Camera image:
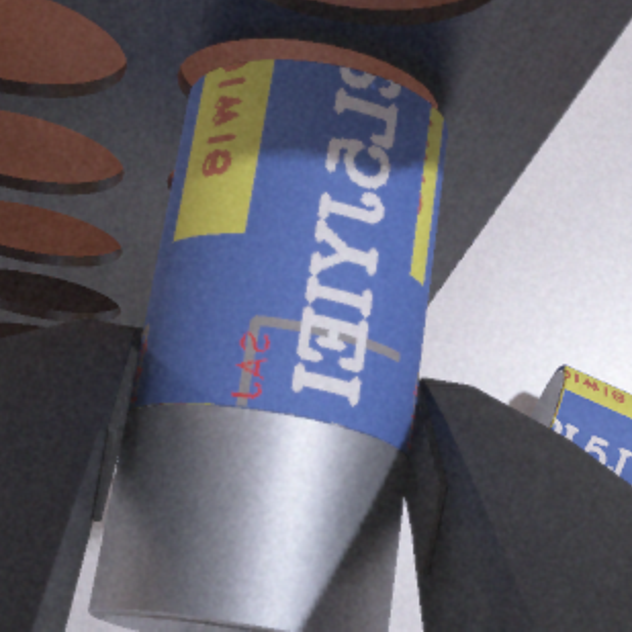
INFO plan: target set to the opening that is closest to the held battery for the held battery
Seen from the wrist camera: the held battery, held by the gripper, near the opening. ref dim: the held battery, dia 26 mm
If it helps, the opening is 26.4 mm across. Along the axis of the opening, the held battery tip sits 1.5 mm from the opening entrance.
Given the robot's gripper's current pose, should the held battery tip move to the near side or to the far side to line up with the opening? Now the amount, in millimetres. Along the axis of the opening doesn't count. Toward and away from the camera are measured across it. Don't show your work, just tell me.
0.0 mm
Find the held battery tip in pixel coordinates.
[318, 114]
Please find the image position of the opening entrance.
[307, 98]
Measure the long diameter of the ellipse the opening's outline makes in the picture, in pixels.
263 px
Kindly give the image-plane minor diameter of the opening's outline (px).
105 px
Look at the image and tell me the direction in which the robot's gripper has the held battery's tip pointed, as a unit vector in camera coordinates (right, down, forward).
[0.14, -0.90, 0.41]
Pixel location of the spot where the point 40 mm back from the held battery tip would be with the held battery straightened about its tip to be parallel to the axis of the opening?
[254, 522]
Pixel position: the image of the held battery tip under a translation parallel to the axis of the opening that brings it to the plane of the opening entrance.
[320, 101]
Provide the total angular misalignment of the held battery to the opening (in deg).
0°
